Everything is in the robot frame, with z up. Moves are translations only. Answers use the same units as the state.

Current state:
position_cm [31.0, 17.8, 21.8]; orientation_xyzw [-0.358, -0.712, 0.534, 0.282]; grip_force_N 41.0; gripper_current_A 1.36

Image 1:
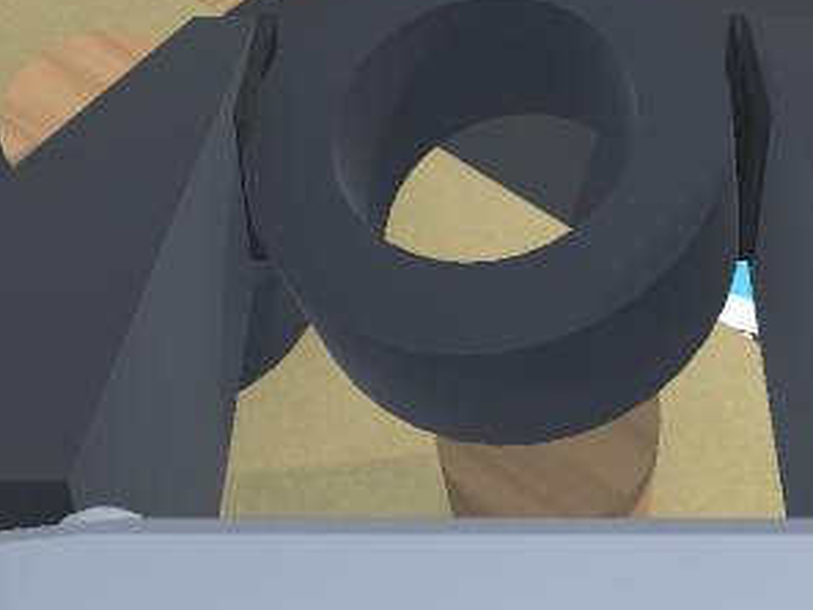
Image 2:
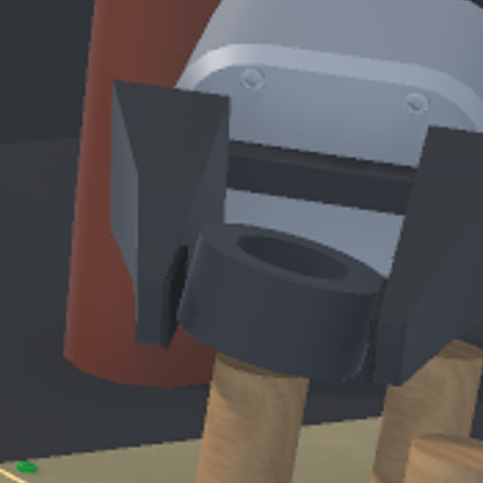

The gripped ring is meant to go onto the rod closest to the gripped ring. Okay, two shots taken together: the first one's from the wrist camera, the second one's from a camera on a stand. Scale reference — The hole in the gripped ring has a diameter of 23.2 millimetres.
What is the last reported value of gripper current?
1.36 A
